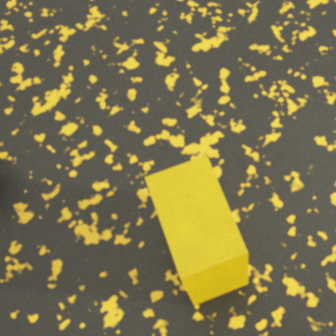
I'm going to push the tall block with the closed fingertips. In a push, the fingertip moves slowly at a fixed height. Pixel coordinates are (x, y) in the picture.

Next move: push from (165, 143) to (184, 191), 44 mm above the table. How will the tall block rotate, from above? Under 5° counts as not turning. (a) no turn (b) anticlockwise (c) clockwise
a
